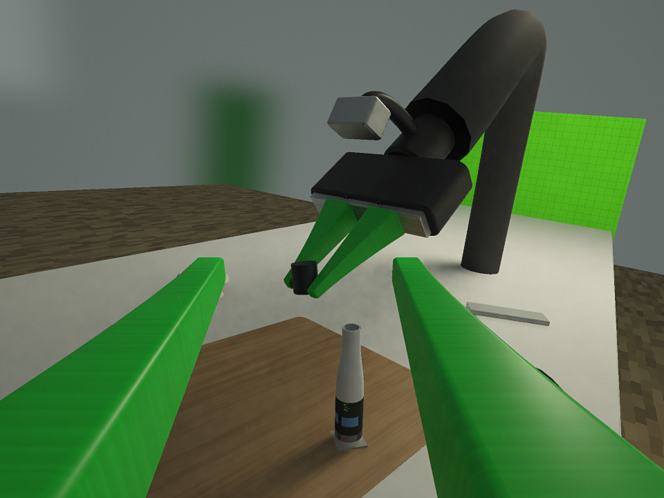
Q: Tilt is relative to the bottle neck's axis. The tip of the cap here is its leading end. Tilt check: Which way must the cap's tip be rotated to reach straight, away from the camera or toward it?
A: The tip must be rotated 8° away from the camera.

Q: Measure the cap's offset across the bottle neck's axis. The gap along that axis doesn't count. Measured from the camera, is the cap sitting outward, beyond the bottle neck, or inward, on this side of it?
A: Outward

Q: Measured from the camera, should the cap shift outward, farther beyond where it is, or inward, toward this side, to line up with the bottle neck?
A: Inward

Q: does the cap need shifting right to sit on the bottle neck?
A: yes

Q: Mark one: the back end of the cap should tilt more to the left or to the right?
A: right
